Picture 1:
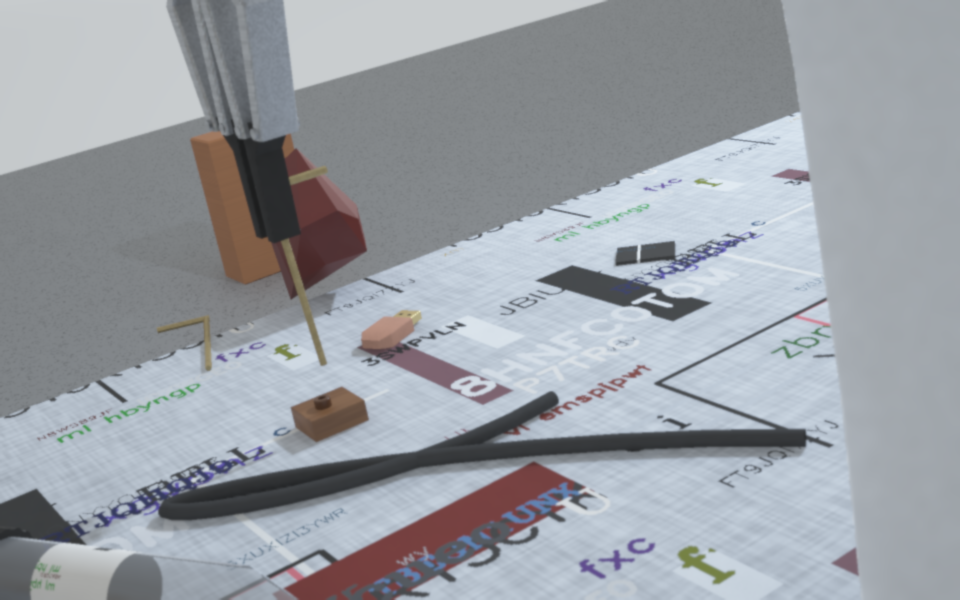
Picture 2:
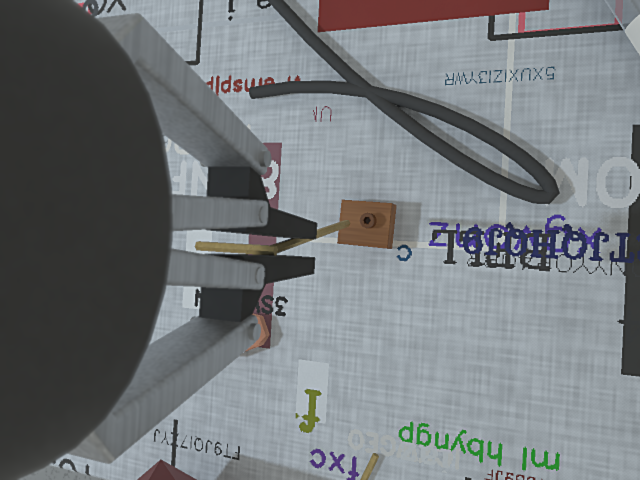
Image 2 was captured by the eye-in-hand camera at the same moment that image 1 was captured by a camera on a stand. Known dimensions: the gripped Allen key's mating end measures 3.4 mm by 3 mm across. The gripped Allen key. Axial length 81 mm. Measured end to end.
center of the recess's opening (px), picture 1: [321, 397]
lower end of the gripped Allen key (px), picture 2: [347, 223]
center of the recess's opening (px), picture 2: [366, 220]
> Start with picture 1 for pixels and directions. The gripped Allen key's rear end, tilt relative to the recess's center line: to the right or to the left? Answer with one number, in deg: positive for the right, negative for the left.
-4
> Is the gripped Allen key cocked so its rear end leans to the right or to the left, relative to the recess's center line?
left
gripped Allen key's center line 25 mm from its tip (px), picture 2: [328, 229]
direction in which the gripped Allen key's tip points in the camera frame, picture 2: [0.36, -0.14, 0.92]
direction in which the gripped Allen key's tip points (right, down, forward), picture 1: [0.27, 0.94, 0.19]
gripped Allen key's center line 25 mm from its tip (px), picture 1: [306, 310]
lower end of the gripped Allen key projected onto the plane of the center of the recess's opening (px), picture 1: [330, 391]
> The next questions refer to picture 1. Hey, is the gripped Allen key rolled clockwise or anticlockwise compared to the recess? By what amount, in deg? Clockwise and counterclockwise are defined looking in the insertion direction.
Hard to tell from this view: probably between 21 degrees clockwise and 12 degrees anticlockwise. A closer look or another angle would help.
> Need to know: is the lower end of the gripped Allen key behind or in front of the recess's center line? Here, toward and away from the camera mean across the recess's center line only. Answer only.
behind
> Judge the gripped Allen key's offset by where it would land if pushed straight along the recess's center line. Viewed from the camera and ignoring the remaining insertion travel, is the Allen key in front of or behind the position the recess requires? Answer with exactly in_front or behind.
behind
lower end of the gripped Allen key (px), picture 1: [324, 364]
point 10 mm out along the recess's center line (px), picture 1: [316, 376]
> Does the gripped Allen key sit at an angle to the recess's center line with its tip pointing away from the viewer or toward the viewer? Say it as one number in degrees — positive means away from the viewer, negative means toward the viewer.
-9
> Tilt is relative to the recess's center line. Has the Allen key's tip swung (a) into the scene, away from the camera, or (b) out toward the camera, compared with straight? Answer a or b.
b
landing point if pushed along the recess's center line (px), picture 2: [355, 224]
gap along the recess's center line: 12.7 mm
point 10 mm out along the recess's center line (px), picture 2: [361, 218]
